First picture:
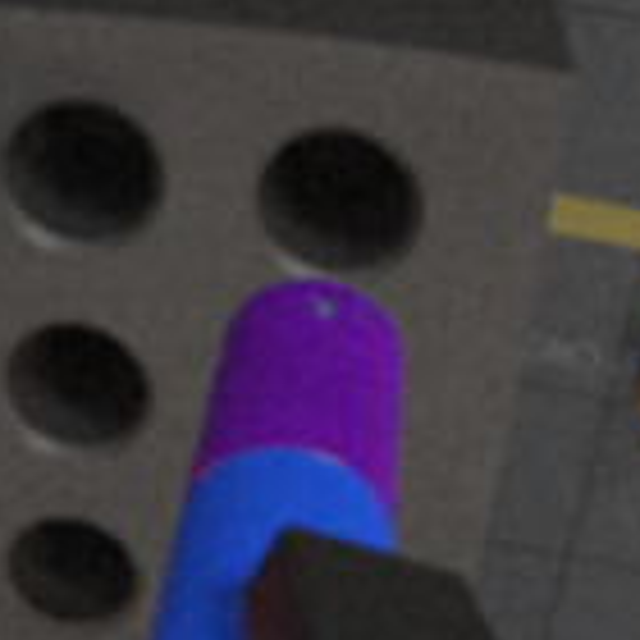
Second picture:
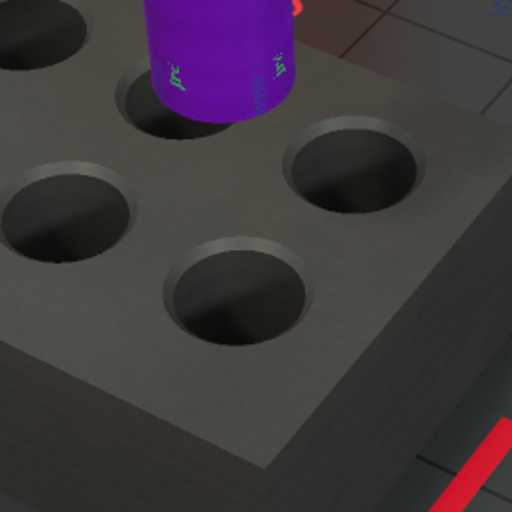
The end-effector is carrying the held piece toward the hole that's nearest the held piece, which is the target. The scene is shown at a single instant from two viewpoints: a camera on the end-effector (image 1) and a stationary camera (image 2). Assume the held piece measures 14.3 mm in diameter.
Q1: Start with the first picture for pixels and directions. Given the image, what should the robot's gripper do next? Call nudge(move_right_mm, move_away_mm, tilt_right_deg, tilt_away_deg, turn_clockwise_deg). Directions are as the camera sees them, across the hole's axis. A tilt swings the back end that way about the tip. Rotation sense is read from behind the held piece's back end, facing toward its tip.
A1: nudge(0.1, -0.1, 0, 0, 0)
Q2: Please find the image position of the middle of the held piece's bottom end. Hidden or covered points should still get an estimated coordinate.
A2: (311, 357)
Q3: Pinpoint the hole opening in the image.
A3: (334, 206)
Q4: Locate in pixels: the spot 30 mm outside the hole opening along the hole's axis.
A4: (313, 358)
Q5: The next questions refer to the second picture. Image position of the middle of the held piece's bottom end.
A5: (223, 78)
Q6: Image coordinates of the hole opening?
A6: (238, 290)
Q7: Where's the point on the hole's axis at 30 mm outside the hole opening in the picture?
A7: (223, 78)
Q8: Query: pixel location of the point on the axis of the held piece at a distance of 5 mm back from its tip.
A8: (221, 38)
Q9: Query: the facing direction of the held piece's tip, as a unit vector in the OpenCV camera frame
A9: [0.01, 0.62, 0.79]
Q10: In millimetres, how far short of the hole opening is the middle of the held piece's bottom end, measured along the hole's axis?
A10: 29.9 mm
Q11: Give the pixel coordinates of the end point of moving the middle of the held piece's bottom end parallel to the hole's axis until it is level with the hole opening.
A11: (238, 289)
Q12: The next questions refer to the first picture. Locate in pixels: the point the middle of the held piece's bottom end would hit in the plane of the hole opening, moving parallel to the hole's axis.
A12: (333, 207)
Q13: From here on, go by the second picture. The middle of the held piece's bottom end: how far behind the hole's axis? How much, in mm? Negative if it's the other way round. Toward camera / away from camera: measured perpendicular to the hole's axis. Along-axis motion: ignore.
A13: 0.1
